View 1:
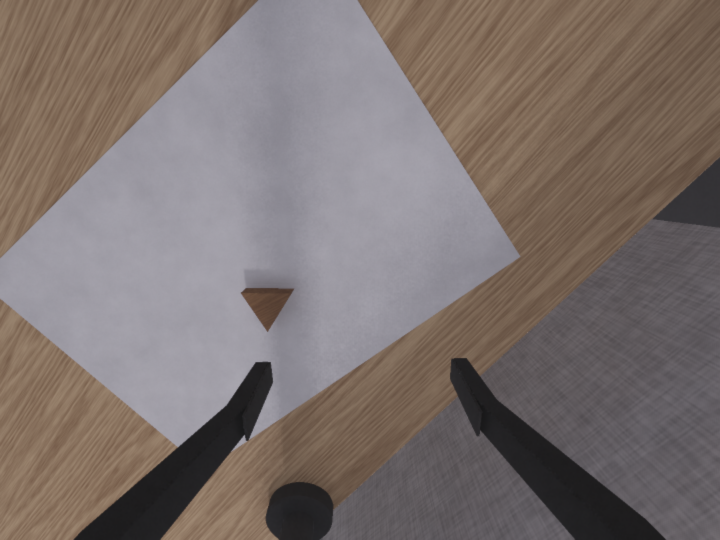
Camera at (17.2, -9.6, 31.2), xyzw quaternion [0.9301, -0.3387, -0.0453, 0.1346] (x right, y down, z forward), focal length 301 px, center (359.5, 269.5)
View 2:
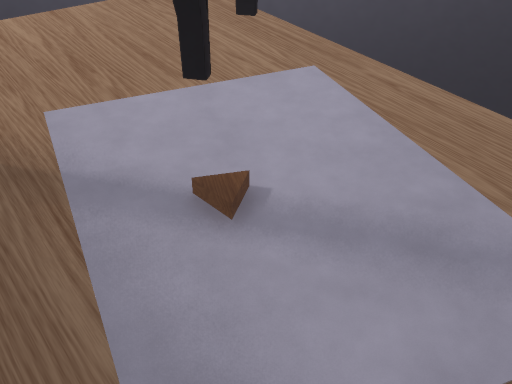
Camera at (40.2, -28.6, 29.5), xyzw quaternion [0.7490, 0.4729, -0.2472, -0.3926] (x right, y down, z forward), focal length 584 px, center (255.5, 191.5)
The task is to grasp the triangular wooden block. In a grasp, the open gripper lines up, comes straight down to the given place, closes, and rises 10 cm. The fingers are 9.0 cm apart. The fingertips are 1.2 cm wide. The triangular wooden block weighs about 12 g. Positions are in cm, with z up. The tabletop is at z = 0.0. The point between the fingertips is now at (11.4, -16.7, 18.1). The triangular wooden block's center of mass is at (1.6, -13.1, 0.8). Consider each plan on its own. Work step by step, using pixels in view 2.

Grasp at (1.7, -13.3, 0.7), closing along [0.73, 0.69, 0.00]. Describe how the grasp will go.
Open fingertips: (176, 182) and (271, 204)
Their height above the table: 0.7 cm
Way in: clear.
The fingers overlap it by 0.9 cm from their tips.
Width at the pads: 4.6 cm
Once gripped, the pads press on it head-on.
Weight: about 12 g
Center of mass: (224, 191), 0.8 cm horizontally from the middle of where it's gripped
The pads can hold that.
Answer: It's held firmly, and lifts cleanly.

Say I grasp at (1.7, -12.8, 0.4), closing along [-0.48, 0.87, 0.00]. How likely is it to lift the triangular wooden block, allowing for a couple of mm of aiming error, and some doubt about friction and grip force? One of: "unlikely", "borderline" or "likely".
Open fingertips: (195, 221) and (258, 172)
Their height above the table: 0.4 cm
Way in: clear.
The fingers overlap it by 1.2 cm from their tips.
Width at the pads: 4.6 cm
Once gripped, the pads press on it about 5° from head-on.
Weight: about 12 g
Center of mass: (224, 191), 0.8 cm horizontally from the middle of where it's gripped
The pads can hold that.
Answer: likely
